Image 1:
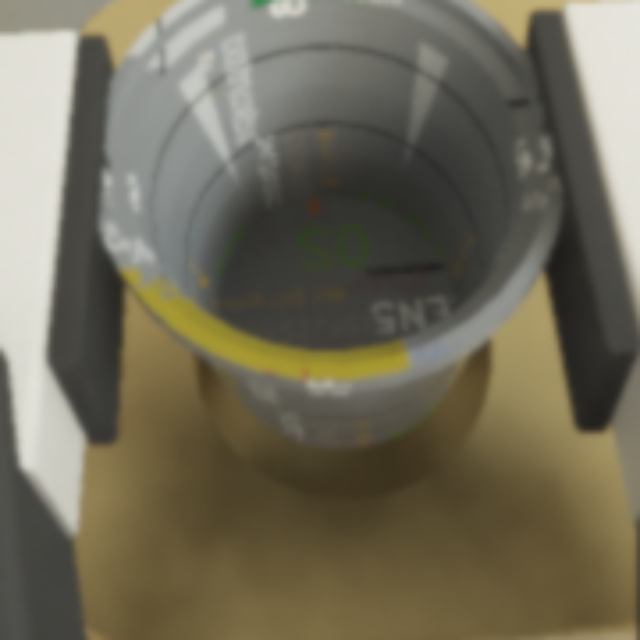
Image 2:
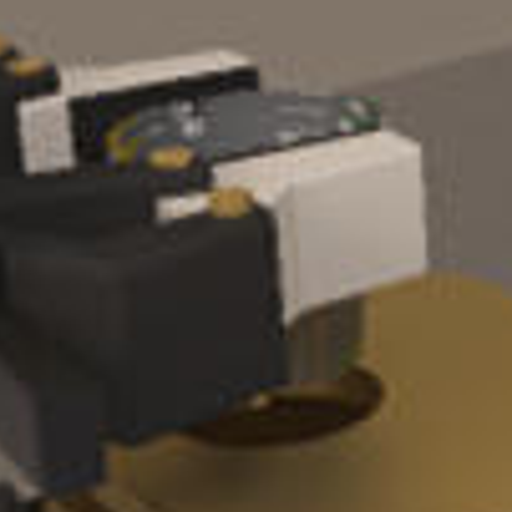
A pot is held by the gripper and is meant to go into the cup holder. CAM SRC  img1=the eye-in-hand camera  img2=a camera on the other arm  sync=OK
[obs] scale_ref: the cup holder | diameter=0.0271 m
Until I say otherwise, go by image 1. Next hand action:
It's lined up and straight, so slide it straight in.
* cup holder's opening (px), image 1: (339, 336)
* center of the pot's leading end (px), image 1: (334, 310)
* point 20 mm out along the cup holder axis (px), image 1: (333, 234)
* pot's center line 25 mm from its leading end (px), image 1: (324, 166)
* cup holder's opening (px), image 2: (273, 399)
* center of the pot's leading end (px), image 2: (269, 355)
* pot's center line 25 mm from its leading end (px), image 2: (253, 159)
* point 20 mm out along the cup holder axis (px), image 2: (261, 245)
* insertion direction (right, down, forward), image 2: [0.04, 0.95, 0.30]
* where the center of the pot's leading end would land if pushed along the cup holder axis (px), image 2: (272, 398)
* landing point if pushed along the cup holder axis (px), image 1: (336, 336)

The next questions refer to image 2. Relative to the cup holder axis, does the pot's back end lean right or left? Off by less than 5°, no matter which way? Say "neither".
neither

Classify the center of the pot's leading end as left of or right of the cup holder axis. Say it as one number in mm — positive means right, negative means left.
0

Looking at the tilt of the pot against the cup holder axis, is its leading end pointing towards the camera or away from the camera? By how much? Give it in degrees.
0°
